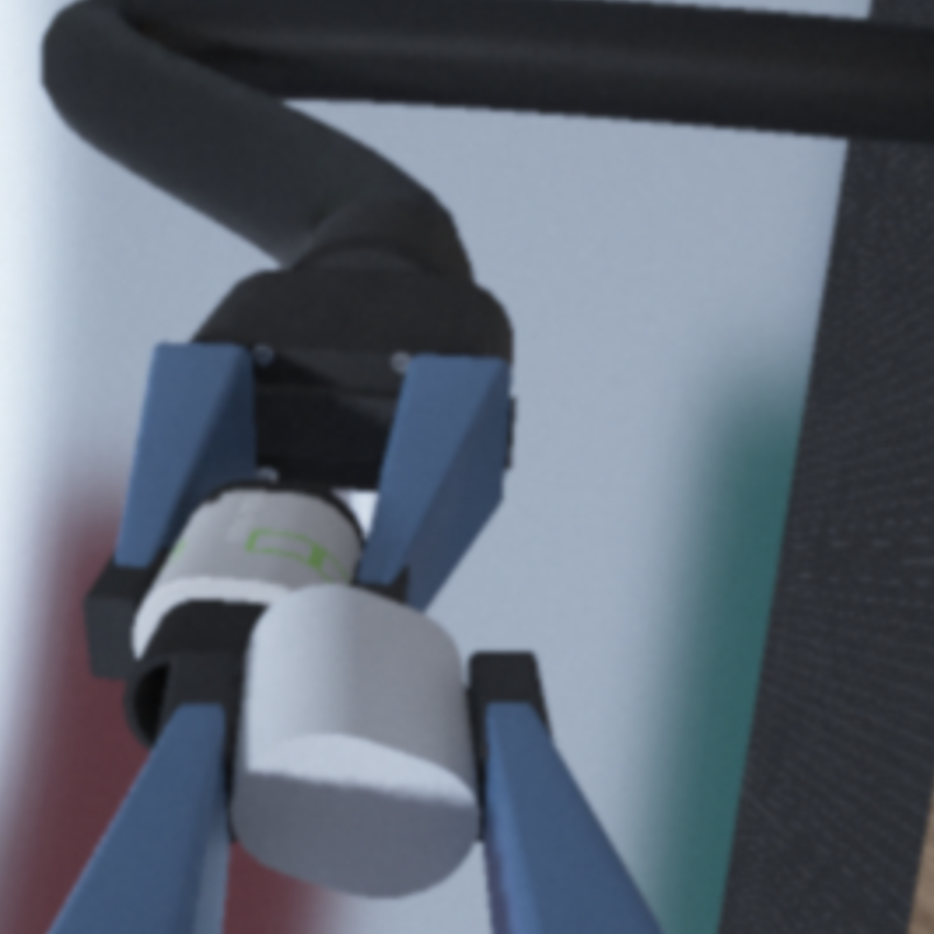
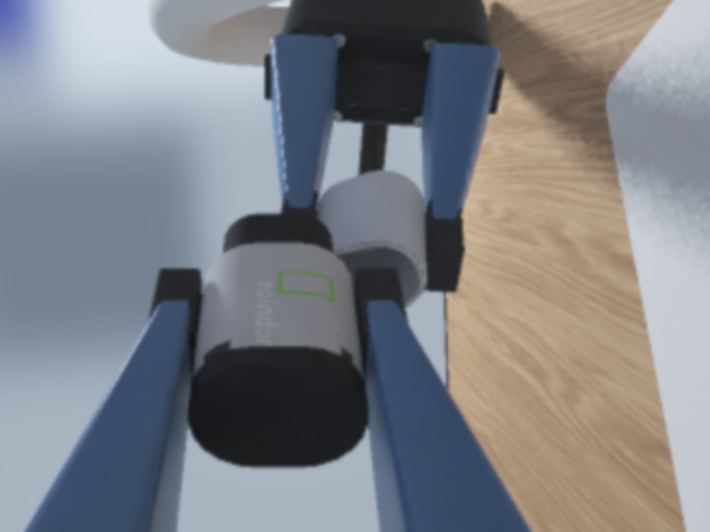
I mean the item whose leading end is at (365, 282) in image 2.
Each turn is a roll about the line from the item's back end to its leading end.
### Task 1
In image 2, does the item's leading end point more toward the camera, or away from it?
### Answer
toward

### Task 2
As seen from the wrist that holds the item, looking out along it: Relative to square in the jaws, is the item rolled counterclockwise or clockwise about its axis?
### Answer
clockwise
